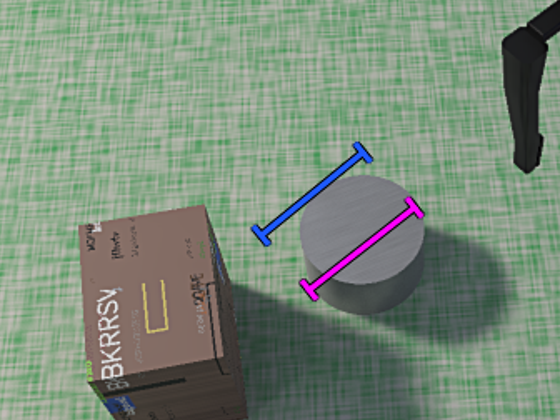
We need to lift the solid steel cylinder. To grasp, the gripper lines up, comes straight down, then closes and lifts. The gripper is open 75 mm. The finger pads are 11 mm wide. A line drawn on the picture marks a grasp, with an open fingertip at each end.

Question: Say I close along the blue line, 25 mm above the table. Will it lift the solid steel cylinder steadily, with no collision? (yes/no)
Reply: no
